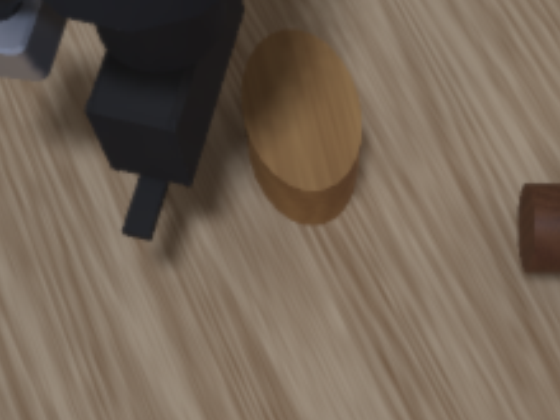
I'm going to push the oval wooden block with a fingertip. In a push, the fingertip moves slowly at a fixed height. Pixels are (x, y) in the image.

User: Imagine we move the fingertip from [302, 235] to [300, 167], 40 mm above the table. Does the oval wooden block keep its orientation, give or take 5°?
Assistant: Yes.

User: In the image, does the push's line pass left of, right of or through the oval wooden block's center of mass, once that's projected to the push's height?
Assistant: Through it
